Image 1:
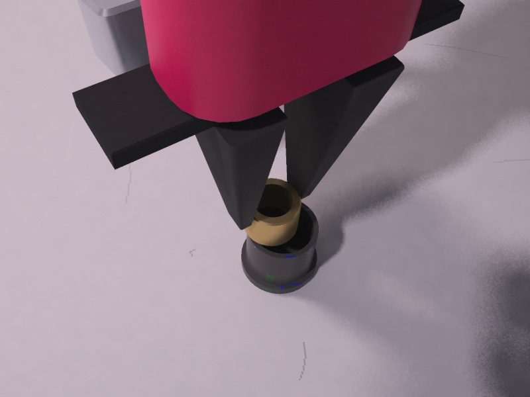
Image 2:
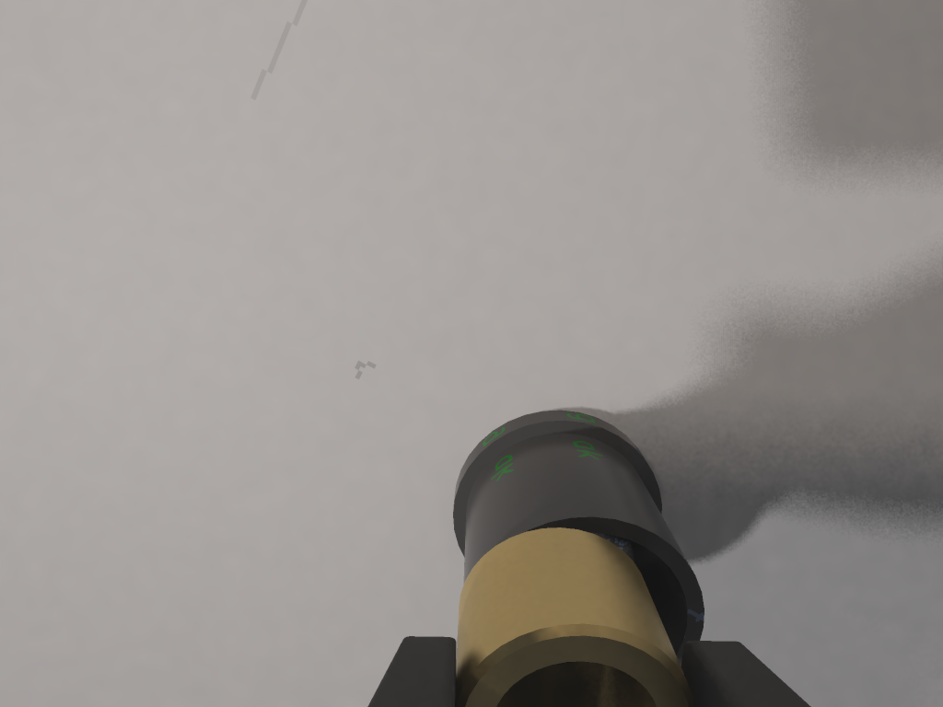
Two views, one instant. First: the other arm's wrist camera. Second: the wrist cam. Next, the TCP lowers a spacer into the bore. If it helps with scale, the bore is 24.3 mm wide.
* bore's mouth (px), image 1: (282, 226)
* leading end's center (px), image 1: (270, 222)
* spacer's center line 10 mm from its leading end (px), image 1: (271, 208)
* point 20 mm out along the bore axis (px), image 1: (286, 197)
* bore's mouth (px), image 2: (582, 623)
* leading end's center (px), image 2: (553, 611)
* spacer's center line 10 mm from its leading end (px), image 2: (566, 682)
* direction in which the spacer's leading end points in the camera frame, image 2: [0.01, -0.28, 0.96]
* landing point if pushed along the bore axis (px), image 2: (551, 599)
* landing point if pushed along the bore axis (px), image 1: (270, 224)
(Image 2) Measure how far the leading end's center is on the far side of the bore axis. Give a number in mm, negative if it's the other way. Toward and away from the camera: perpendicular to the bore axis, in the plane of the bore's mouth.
-4
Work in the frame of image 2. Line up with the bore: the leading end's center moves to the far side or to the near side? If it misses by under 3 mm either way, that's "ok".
far side
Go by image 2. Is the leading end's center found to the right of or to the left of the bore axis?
left
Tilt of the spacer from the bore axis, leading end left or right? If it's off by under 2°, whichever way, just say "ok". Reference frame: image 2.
ok
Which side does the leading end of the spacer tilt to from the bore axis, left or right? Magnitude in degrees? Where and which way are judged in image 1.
0°
